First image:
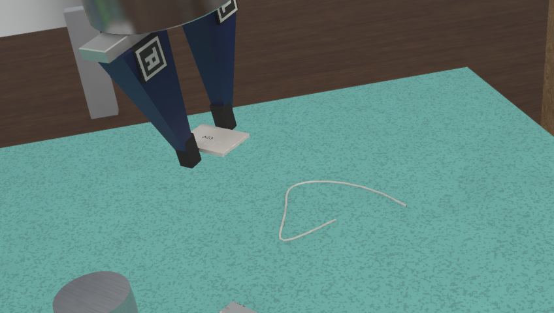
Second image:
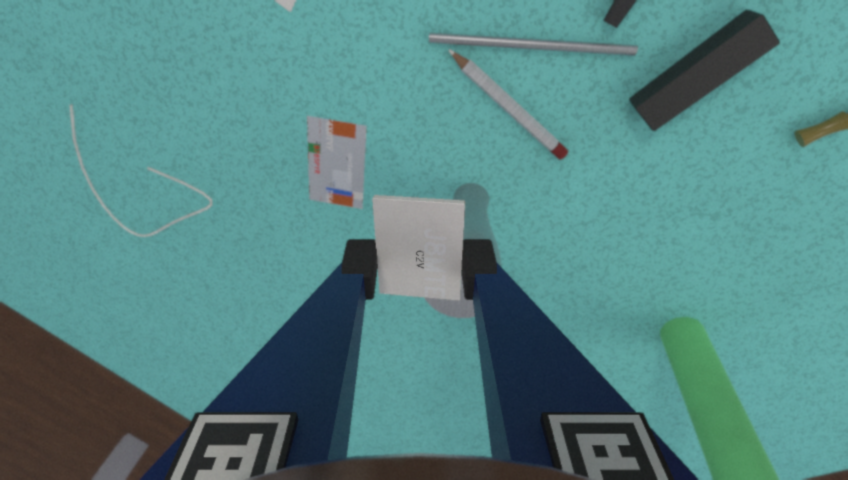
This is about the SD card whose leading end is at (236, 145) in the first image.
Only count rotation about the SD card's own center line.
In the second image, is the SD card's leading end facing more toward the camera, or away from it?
toward
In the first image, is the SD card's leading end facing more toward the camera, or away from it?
toward
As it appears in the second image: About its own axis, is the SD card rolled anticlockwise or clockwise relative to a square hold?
clockwise
